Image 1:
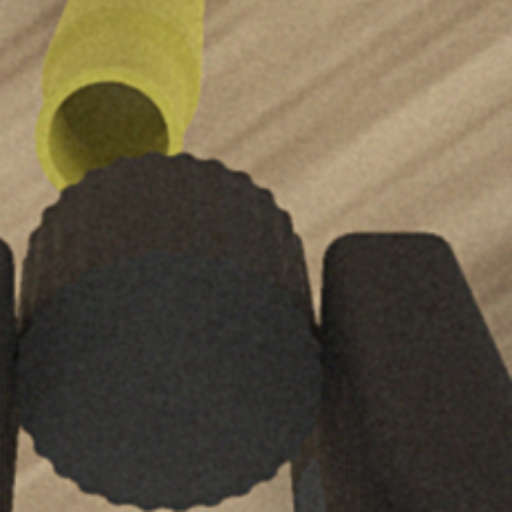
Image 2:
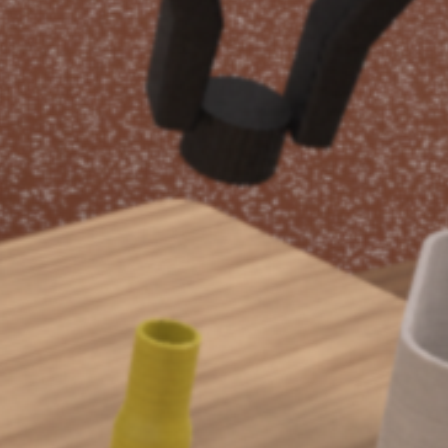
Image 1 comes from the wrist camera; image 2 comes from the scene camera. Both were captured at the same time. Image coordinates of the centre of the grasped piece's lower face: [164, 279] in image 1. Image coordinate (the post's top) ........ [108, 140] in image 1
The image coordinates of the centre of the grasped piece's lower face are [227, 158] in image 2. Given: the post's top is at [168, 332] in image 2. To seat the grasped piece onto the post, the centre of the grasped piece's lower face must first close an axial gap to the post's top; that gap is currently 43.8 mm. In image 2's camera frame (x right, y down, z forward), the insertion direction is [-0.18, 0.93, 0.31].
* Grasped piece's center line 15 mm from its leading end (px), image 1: [168, 385]
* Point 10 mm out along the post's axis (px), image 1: [102, 167]
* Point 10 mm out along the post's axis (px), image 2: [175, 293]
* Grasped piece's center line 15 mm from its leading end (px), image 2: [243, 102]
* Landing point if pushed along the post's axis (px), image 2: [197, 332]
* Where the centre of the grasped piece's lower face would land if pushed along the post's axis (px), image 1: [175, 136]

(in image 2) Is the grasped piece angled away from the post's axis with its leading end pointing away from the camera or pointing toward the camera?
Away

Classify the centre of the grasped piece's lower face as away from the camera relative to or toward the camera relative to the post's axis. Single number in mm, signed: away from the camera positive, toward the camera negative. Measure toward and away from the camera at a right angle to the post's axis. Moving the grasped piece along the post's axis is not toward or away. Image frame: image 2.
2

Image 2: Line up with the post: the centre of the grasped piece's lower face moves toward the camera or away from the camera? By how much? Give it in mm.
Toward, 2 mm

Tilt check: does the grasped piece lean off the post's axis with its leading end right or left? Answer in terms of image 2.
Left

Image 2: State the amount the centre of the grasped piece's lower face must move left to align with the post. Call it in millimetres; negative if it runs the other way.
7

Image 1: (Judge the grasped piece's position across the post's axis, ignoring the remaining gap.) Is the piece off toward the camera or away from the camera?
toward the camera

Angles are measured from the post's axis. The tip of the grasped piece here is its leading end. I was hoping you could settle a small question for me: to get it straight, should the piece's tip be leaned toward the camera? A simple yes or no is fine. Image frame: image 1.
No

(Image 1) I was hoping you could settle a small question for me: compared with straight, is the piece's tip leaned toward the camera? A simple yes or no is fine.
Yes
